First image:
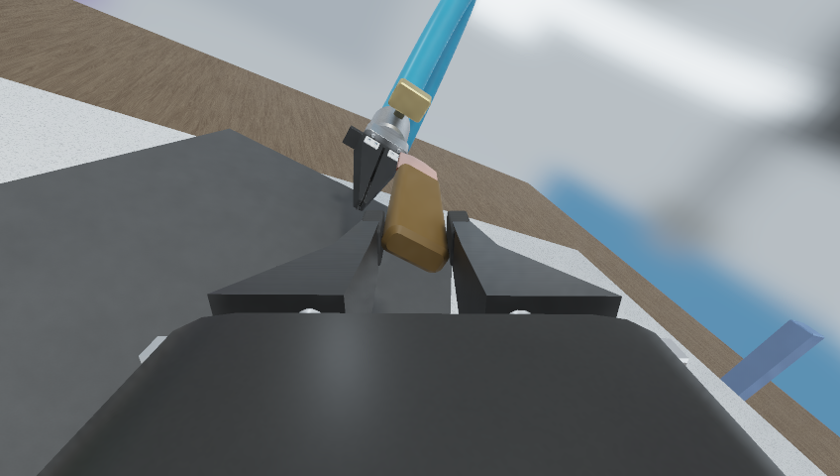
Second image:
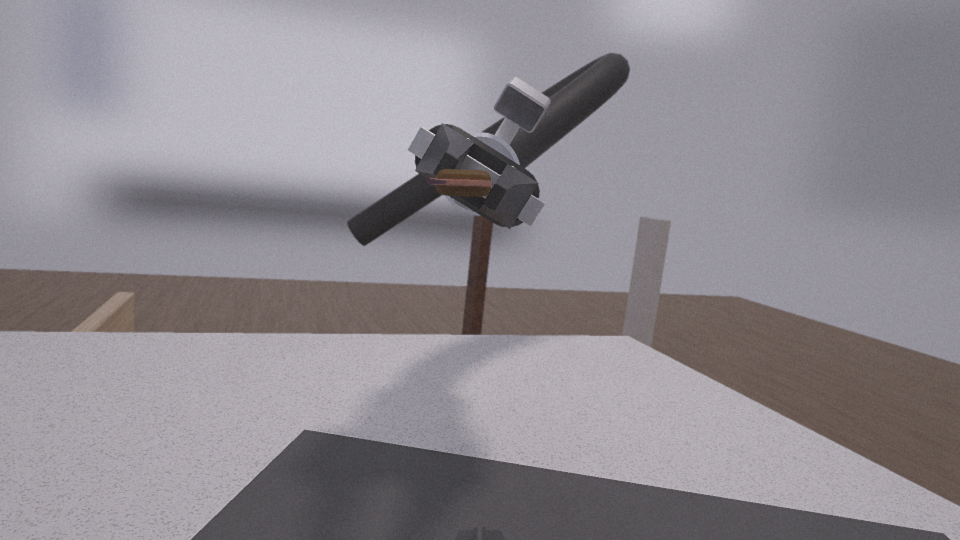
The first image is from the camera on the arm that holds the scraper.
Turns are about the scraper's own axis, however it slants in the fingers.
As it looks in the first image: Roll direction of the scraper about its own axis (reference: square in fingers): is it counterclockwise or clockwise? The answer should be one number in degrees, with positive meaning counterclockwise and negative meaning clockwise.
-30

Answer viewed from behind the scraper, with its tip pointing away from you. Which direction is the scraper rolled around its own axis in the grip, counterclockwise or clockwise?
Clockwise
